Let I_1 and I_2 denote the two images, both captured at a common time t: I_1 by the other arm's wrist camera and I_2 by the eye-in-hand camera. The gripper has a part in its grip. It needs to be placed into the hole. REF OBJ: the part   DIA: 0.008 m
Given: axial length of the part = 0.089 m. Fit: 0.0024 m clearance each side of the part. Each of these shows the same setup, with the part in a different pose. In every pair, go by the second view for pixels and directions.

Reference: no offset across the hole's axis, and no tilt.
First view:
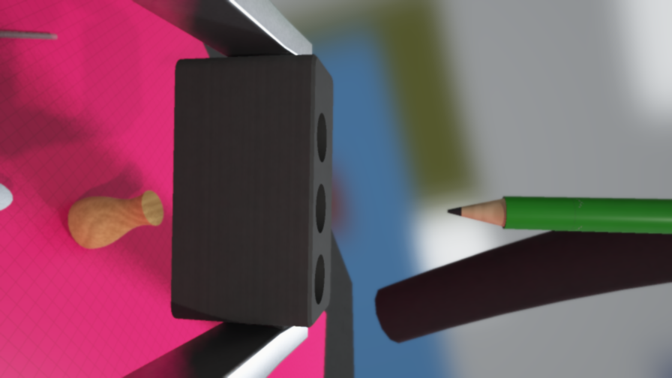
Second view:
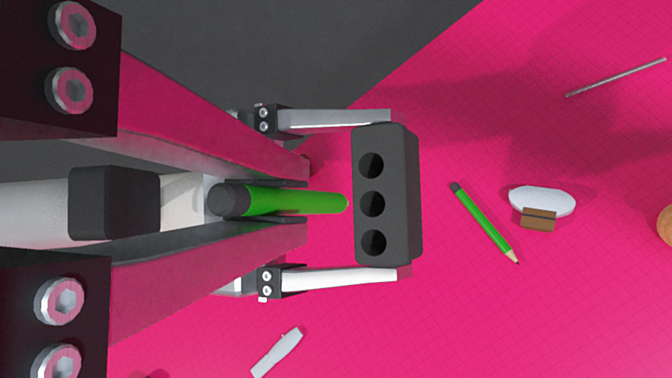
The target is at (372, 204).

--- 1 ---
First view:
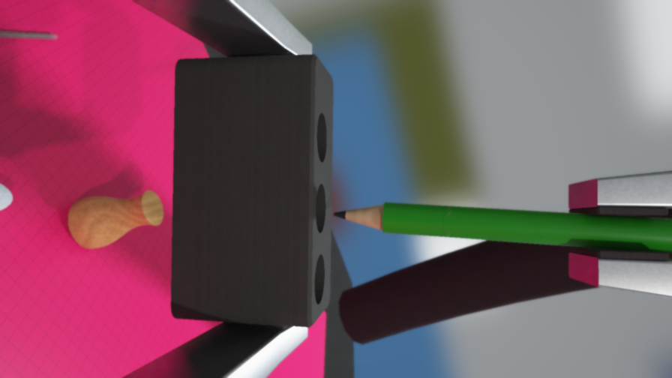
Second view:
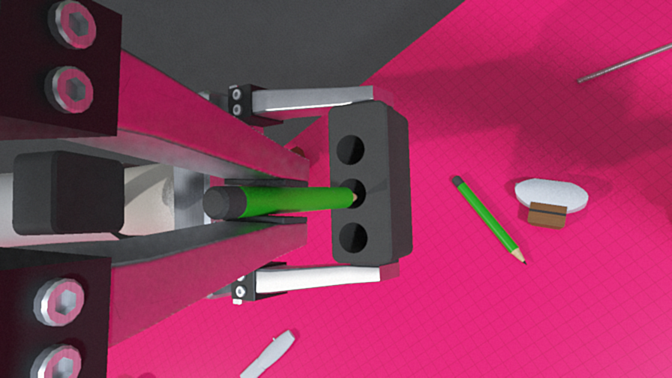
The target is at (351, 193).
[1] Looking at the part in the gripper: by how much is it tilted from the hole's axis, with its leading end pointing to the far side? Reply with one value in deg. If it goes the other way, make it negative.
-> -2
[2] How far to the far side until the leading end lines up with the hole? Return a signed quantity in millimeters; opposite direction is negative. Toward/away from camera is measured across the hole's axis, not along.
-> 3.5

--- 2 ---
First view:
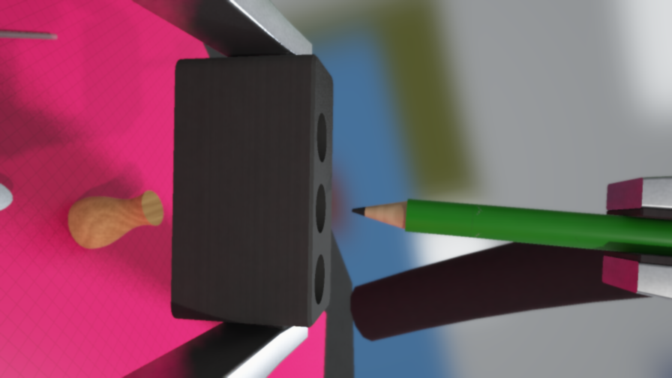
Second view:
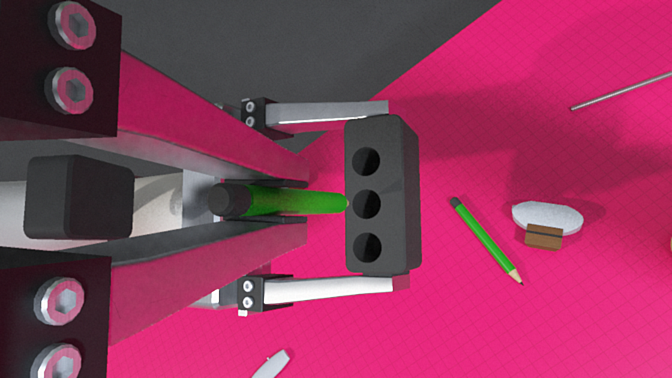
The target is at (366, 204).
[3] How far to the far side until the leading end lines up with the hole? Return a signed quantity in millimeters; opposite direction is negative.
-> -4.5

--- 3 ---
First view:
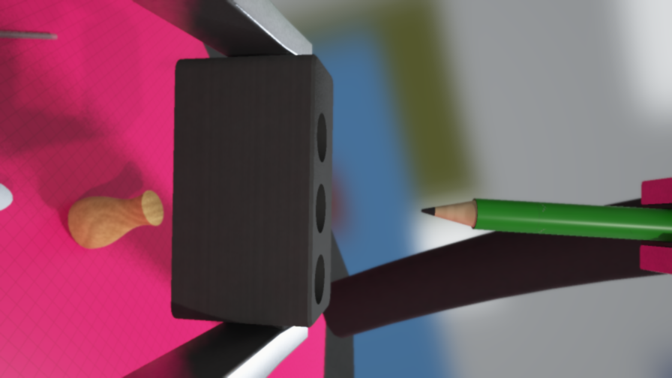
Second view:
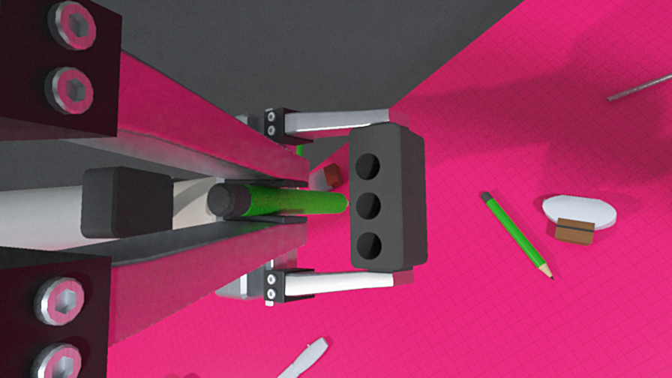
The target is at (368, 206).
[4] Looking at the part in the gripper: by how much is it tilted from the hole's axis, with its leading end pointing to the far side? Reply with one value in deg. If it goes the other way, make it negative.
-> 7
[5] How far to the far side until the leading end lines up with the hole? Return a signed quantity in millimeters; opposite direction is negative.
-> 3.4

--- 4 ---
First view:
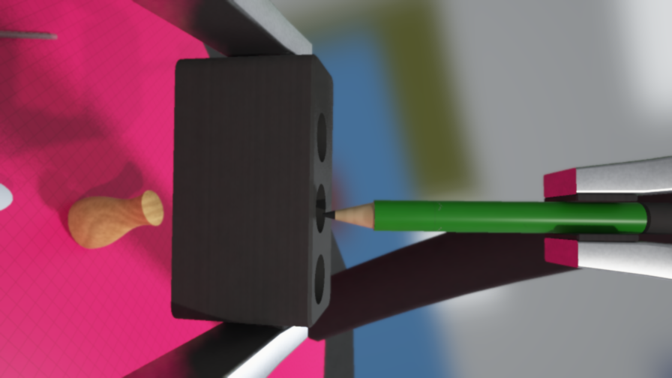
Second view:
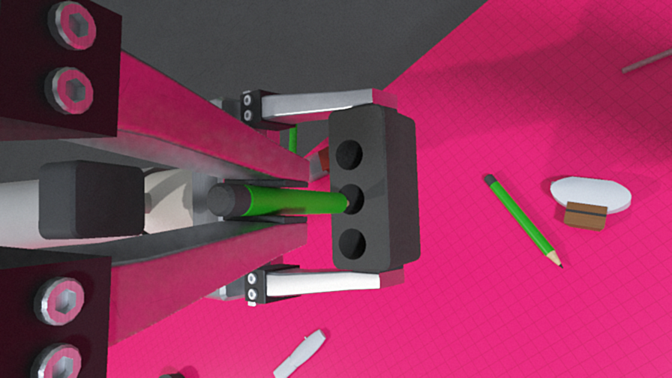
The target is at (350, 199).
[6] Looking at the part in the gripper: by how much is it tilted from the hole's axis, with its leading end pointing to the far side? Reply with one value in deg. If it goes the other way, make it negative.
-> 8
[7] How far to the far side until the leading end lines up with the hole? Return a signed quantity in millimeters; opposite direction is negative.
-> -0.4

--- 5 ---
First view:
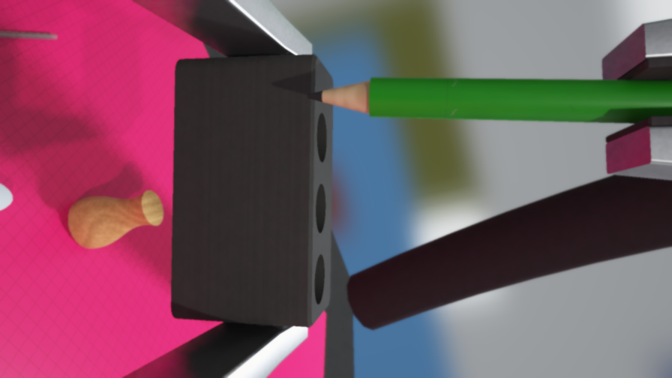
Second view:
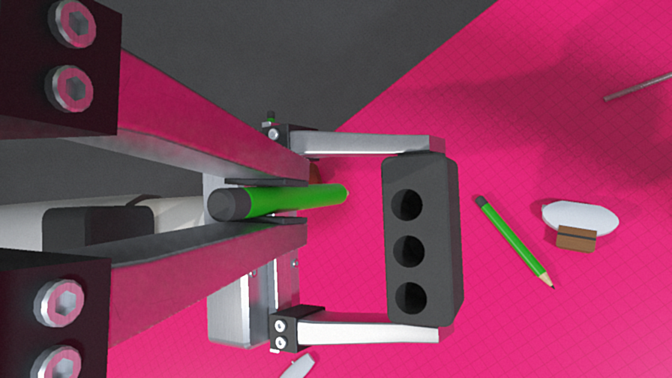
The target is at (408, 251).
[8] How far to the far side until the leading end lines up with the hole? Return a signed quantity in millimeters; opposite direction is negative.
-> -19.3
